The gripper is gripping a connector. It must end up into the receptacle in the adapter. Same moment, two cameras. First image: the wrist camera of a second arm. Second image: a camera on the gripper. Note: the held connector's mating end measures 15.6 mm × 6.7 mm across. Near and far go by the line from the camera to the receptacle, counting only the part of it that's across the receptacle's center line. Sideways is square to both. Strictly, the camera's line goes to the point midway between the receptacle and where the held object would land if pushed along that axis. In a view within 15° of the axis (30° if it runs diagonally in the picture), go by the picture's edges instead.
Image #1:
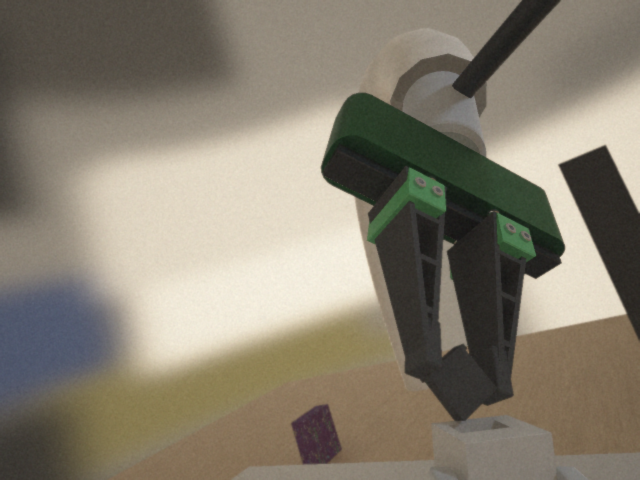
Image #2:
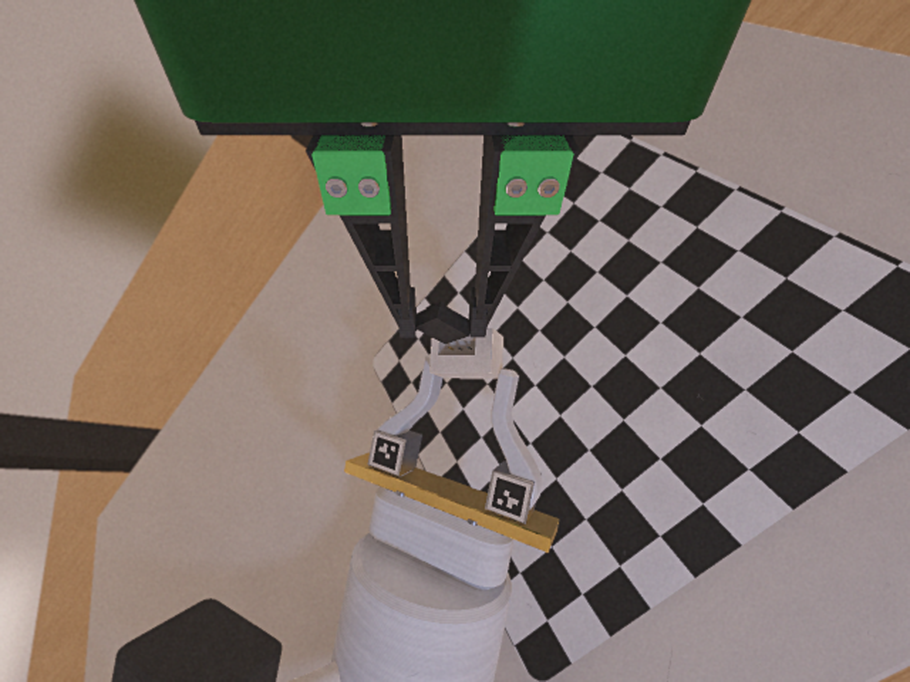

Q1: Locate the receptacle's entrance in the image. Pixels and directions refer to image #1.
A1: (478, 426)
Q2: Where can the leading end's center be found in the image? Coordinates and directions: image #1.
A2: (476, 405)
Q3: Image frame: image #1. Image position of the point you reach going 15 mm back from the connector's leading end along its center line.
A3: (444, 364)
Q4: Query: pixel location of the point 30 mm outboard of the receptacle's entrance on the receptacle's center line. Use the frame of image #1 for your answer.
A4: (468, 324)
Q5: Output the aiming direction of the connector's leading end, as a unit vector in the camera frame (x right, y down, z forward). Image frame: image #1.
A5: [0.59, 0.76, -0.27]
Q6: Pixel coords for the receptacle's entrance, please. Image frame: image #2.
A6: (456, 346)
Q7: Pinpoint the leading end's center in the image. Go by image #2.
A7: (458, 333)
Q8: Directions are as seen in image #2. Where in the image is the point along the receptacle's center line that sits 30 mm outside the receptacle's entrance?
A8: (425, 328)
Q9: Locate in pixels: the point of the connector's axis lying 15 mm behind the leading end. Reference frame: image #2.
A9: (429, 317)
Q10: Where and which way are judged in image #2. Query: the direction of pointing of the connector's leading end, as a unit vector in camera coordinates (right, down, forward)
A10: [0.78, 0.42, 0.47]
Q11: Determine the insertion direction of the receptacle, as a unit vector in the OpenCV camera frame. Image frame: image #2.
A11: [0.40, 0.24, 0.89]
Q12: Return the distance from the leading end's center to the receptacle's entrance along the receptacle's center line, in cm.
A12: 0.47 cm
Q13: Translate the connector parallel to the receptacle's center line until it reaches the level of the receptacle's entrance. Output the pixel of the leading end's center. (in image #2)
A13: (463, 336)
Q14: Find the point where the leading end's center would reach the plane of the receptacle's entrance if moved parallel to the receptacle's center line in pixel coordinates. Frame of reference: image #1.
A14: (477, 421)
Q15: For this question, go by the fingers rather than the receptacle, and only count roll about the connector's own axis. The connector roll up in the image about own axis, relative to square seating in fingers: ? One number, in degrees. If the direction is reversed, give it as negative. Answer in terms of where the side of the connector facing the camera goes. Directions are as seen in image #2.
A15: -21.1
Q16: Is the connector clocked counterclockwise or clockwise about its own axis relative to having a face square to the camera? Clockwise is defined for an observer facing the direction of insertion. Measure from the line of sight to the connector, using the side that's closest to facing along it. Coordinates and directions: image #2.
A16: Counterclockwise
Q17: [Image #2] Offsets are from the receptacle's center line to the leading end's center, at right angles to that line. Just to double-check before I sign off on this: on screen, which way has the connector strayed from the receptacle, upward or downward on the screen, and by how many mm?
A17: Upward, 5.0 mm
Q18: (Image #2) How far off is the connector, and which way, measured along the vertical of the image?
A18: 5.0 mm toward the top
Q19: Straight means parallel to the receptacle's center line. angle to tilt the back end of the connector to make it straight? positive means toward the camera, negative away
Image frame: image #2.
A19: +34.8°
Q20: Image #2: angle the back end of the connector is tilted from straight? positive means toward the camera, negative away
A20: -34.8°
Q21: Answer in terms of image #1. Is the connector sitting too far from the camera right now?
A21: Yes
